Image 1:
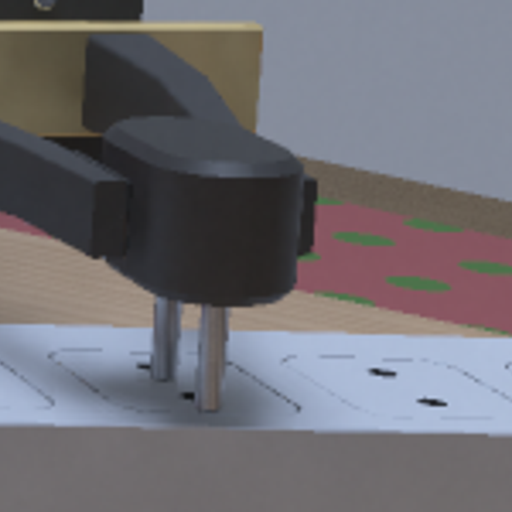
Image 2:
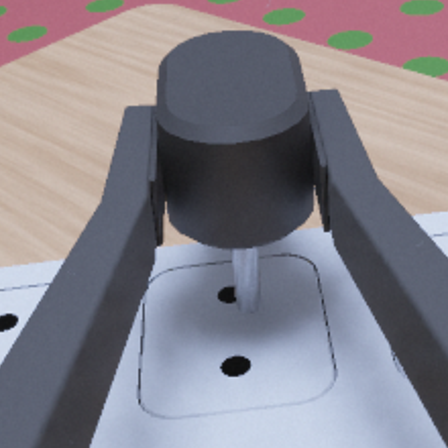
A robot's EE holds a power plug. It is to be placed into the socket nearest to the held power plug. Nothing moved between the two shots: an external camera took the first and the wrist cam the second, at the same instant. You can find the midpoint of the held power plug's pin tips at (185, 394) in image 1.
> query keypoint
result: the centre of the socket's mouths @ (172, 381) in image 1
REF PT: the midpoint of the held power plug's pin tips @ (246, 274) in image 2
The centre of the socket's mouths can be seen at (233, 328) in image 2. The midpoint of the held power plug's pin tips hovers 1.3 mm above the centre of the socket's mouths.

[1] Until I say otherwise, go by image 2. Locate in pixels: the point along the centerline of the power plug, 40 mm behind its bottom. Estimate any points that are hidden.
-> (229, 75)
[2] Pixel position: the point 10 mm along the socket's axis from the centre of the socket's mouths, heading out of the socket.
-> (225, 280)
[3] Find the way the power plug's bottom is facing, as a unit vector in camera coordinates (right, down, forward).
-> [0.08, 0.92, 0.38]
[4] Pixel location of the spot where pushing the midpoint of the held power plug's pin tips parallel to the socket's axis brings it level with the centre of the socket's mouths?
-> (247, 280)
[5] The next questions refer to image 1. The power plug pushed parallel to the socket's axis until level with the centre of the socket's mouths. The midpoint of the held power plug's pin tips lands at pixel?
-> (184, 402)
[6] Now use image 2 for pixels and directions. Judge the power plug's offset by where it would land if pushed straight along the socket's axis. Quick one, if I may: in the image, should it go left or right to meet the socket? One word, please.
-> left
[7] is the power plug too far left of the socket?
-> no
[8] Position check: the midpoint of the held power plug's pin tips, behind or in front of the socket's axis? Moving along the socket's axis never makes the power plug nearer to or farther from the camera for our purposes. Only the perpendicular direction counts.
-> Behind
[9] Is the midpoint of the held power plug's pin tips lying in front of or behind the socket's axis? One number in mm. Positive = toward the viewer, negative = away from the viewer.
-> -13
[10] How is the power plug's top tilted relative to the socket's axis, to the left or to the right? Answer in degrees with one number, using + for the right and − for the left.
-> 3
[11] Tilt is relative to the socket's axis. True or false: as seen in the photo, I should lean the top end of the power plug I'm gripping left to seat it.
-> True
